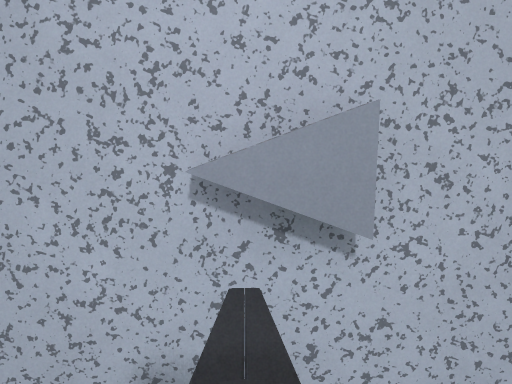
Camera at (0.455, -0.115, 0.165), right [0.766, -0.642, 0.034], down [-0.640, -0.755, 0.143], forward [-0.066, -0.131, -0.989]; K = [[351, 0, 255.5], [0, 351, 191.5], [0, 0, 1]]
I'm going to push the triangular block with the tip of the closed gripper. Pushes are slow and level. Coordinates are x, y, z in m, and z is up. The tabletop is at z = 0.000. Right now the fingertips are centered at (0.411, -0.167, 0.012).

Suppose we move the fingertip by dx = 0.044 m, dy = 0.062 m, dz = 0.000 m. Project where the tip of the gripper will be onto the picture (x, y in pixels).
(229, 122)

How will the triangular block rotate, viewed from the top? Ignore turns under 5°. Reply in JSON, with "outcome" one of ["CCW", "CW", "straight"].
{"outcome": "CW"}

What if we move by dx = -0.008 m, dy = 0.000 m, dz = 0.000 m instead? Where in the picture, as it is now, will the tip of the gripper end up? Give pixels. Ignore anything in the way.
(230, 302)

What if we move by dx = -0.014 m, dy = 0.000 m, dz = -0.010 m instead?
(222, 301)

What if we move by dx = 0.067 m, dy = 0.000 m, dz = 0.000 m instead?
(359, 198)

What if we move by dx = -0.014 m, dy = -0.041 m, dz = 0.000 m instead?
(276, 371)

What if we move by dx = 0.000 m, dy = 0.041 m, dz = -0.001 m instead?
(184, 223)

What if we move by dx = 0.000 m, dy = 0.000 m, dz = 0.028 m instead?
(244, 321)
